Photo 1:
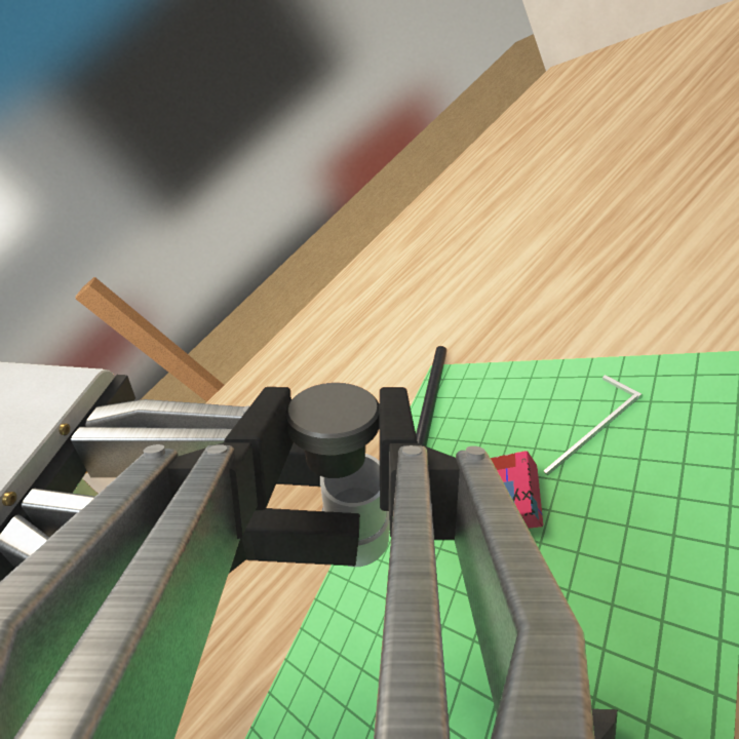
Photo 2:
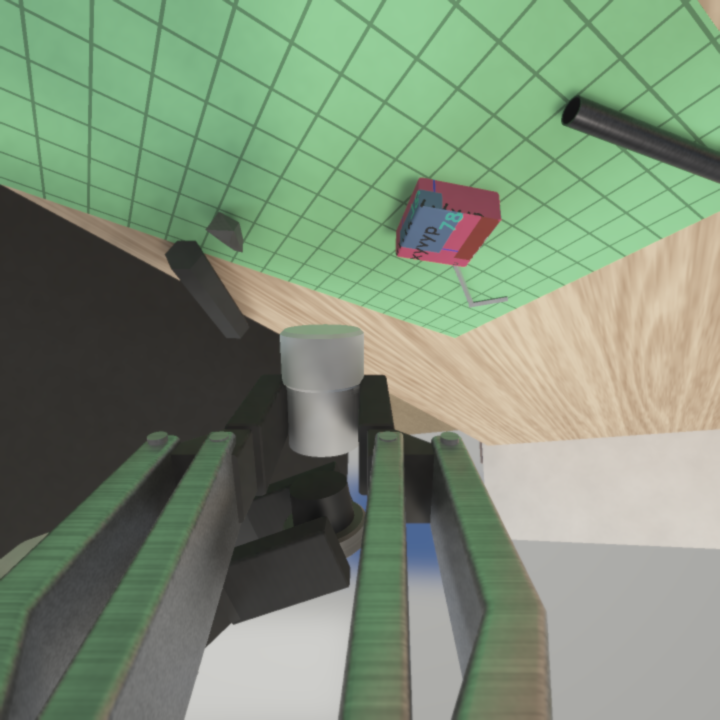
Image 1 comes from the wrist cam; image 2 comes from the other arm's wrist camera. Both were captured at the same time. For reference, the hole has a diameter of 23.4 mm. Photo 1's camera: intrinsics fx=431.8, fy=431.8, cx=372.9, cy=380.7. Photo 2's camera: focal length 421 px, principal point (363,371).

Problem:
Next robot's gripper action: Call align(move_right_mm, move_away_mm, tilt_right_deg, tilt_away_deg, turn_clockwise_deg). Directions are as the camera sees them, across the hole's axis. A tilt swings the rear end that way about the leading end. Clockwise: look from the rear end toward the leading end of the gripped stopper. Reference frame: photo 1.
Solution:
align(6.2, 1.4, -1, -7, 0)
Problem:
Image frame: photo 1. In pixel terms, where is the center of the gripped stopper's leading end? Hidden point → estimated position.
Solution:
(335,457)
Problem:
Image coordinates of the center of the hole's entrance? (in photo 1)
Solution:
(353,477)
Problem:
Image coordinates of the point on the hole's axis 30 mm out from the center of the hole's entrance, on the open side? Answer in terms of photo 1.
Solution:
(351,422)
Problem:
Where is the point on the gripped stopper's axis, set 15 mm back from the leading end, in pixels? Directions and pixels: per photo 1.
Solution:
(334,424)
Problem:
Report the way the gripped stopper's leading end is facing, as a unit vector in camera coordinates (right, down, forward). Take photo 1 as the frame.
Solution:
[0.00, 0.85, 0.53]
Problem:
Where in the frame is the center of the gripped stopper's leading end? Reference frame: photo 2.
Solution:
(318,484)
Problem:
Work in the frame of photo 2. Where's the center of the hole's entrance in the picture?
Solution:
(324,441)
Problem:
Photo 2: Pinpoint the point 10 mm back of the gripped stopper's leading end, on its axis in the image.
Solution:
(322,508)
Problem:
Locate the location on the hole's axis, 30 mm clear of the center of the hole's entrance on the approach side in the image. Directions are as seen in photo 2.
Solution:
(326,513)
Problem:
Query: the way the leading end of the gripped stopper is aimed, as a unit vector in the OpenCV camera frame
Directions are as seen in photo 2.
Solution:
[-0.12, -0.96, -0.23]
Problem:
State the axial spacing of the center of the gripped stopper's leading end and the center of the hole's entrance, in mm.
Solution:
14.3
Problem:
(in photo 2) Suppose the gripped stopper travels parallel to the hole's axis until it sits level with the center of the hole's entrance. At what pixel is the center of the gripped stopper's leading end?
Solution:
(317,448)
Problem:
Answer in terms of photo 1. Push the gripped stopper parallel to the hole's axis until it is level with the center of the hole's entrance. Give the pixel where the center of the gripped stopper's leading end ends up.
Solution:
(338,481)
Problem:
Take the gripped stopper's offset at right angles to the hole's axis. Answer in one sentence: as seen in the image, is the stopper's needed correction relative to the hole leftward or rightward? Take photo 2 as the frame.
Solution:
Its needed correction is rightward.
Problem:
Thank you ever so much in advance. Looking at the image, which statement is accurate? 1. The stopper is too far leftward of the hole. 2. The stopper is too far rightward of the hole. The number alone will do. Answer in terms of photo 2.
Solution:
1
